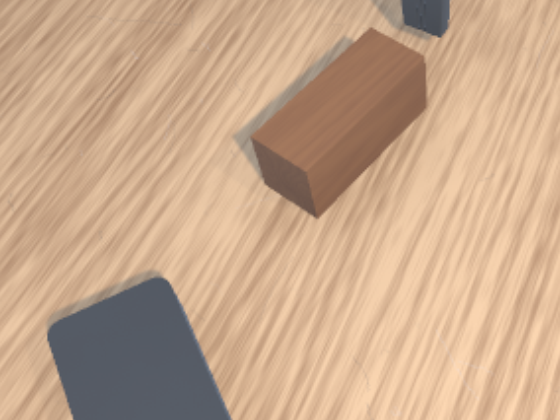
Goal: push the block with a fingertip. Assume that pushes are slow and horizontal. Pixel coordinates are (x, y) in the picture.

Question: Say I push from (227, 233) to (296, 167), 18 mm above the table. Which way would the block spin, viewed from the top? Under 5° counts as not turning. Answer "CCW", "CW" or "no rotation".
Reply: no rotation
